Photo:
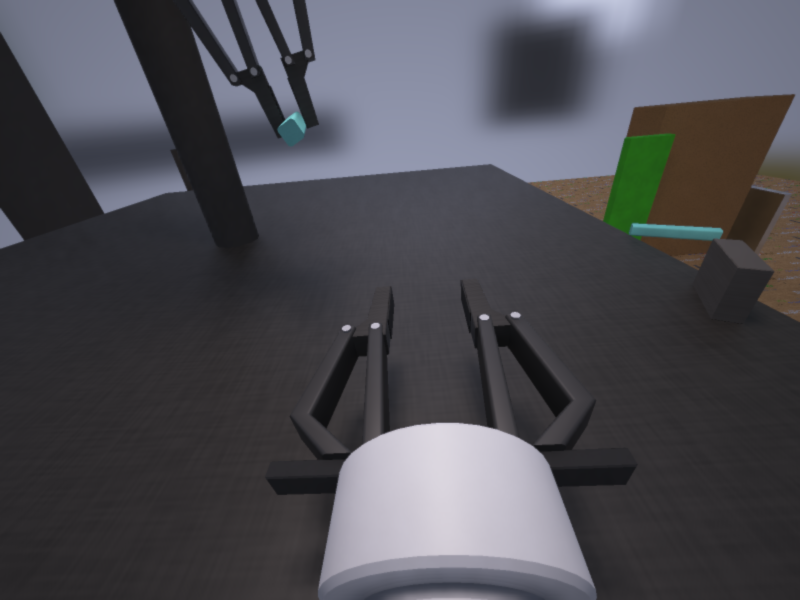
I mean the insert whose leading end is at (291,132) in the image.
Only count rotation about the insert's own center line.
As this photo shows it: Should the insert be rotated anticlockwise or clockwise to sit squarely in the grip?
Clockwise
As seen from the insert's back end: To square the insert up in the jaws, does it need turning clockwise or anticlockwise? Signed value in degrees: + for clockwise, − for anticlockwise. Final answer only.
-15
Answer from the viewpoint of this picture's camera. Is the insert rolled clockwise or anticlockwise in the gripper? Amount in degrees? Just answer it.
15° anticlockwise
